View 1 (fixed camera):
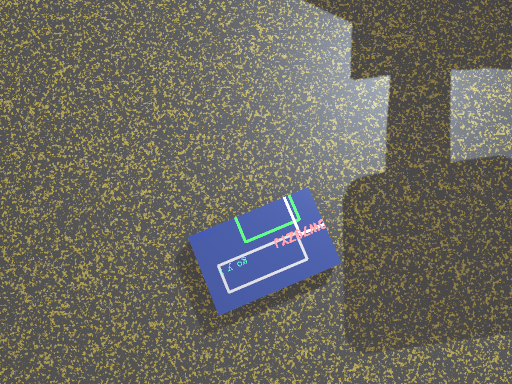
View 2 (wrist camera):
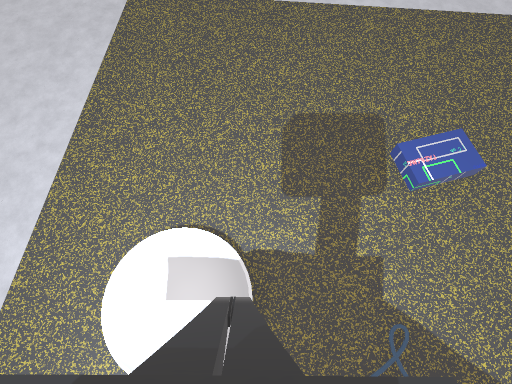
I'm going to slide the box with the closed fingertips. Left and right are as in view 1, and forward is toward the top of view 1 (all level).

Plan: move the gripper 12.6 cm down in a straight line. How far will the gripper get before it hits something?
All the way
